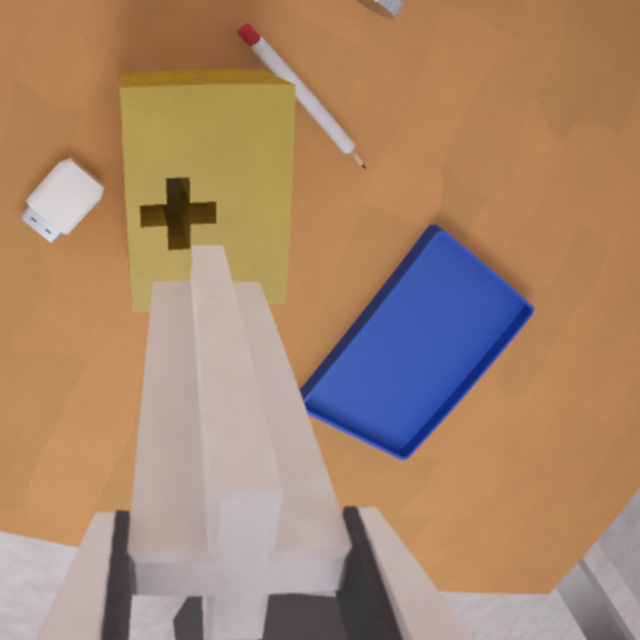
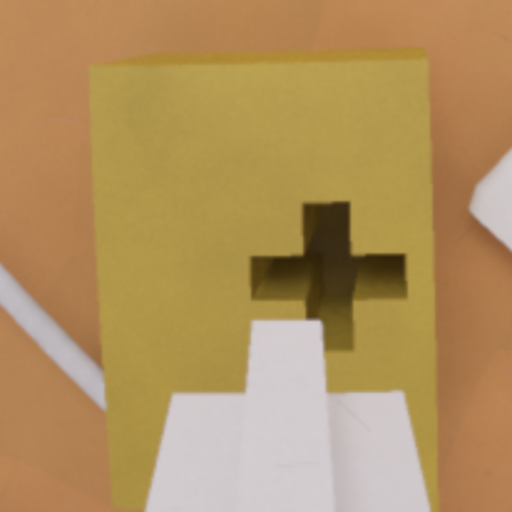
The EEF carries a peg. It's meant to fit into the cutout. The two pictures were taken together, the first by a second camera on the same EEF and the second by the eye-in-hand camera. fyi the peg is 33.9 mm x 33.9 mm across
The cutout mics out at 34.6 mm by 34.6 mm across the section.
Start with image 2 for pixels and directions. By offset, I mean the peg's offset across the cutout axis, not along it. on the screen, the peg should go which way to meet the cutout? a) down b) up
b

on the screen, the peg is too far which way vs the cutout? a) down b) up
a

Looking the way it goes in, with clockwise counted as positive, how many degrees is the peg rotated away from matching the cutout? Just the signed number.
+2

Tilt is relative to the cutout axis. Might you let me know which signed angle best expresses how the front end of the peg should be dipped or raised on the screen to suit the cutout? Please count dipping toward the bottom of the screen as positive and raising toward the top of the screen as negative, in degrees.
+5°

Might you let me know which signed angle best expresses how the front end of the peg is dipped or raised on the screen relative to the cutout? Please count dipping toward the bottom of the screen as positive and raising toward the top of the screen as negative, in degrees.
-5°

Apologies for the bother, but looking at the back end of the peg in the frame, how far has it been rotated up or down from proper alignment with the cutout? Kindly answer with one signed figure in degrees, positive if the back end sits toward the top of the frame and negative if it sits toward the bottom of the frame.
-5°

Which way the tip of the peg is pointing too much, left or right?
It points too much to the left.

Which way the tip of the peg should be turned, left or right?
It should be turned to the right.
